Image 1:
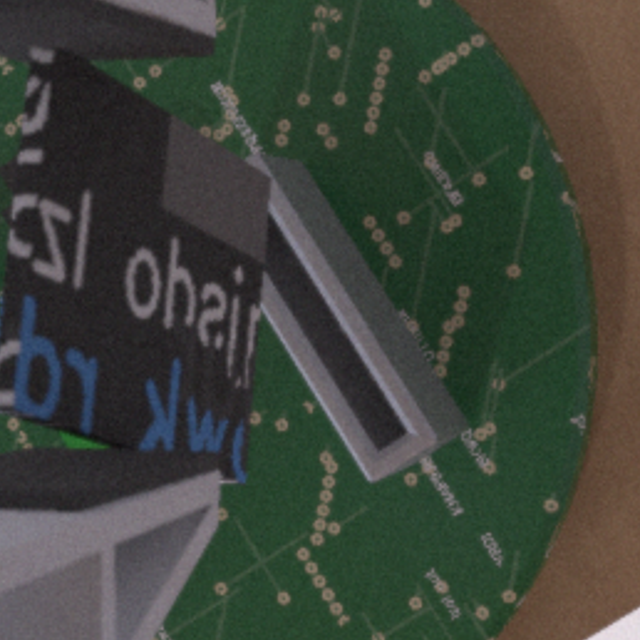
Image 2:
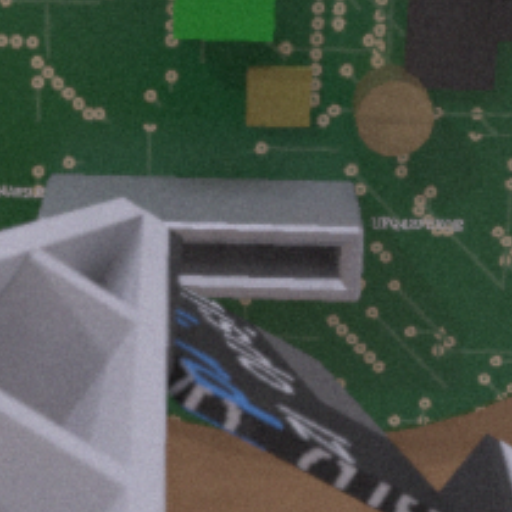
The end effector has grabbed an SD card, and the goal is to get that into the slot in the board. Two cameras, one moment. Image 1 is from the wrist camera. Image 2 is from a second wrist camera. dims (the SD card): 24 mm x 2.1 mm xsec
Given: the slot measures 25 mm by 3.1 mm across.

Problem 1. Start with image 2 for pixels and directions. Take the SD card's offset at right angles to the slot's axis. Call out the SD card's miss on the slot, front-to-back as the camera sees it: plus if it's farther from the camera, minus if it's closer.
-1 mm
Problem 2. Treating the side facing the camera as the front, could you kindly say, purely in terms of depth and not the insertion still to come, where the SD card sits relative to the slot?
In front of it
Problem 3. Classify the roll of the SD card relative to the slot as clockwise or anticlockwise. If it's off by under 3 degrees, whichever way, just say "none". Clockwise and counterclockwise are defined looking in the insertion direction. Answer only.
clockwise
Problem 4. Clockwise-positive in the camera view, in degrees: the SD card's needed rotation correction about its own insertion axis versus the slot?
-33°
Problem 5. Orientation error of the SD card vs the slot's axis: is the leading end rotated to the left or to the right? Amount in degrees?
left, 17 degrees
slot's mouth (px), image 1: (311, 316)
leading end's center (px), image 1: (247, 328)
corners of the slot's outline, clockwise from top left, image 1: (219, 202), (248, 181), (407, 433), (376, 453)
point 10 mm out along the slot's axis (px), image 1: (277, 319)
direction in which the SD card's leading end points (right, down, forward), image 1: [0.44, 0.25, 0.86]
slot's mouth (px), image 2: (199, 261)
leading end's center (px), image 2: (197, 307)
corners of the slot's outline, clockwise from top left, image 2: (57, 241), (341, 248), (339, 282), (57, 274)
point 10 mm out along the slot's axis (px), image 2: (197, 301)
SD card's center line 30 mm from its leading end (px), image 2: (320, 457)
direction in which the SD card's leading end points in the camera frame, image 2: [-0.28, -0.38, 0.88]
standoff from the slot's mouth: 15 mm
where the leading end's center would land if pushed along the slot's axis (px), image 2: (200, 248)
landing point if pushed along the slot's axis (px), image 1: (299, 323)
